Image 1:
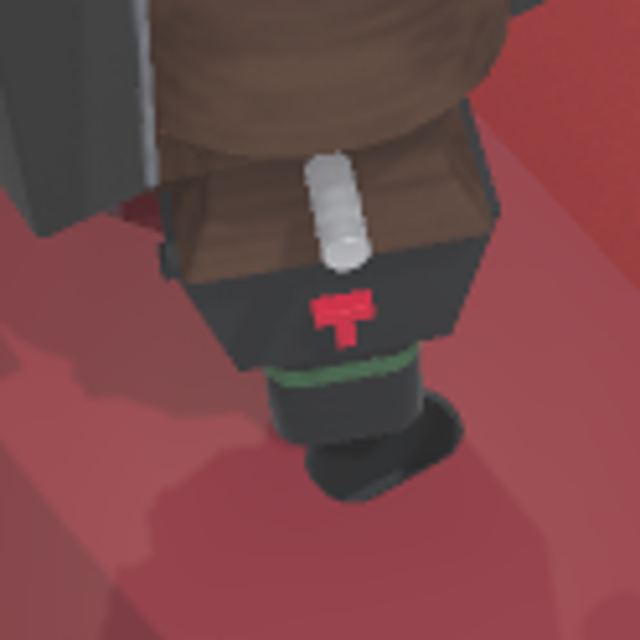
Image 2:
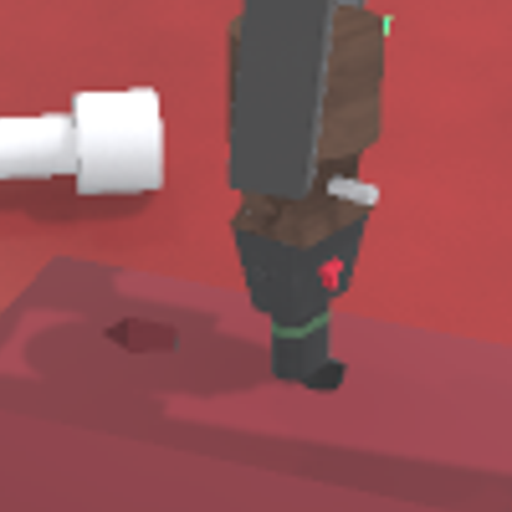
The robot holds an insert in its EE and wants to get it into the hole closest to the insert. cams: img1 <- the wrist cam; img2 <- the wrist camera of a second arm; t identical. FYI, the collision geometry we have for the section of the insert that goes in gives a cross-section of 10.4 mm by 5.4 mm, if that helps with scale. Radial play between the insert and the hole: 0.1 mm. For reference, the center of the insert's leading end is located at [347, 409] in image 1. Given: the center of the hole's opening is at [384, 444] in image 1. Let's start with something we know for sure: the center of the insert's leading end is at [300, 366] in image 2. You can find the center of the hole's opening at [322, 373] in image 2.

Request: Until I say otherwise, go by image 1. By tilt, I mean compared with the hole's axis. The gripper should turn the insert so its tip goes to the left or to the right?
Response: So the tip goes to the left.
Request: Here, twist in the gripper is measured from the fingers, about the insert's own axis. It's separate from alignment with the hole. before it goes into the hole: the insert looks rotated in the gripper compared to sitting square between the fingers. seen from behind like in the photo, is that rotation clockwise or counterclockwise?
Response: clockwise
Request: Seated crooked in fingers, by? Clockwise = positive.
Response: +24°
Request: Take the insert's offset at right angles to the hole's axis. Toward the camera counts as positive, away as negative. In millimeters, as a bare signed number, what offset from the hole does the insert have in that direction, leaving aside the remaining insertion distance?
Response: -2.0
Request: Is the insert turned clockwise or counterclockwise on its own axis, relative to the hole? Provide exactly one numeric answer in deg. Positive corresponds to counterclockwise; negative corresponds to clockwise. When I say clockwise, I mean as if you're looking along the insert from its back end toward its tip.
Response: -24
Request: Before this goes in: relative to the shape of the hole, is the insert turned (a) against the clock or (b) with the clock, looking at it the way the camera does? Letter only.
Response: b
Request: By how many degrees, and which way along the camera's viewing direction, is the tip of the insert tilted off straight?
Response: 3° toward the camera
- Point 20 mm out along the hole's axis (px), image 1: [402, 269]
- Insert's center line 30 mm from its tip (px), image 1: [313, 101]
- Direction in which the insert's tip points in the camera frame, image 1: [0.08, 0.74, 0.67]
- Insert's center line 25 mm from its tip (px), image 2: [303, 208]
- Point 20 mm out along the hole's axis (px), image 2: [340, 247]
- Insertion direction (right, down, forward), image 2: [-0.11, 0.93, 0.35]
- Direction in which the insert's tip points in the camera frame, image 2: [0.01, 0.93, 0.38]
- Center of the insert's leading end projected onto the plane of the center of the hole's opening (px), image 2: [299, 371]
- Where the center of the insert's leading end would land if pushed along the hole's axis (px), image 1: [346, 416]
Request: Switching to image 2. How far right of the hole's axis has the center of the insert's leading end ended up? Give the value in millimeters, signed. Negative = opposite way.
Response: -3.3
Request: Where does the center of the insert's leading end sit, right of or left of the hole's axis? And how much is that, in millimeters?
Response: Left, 3.3 mm
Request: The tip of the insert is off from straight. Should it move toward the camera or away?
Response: toward
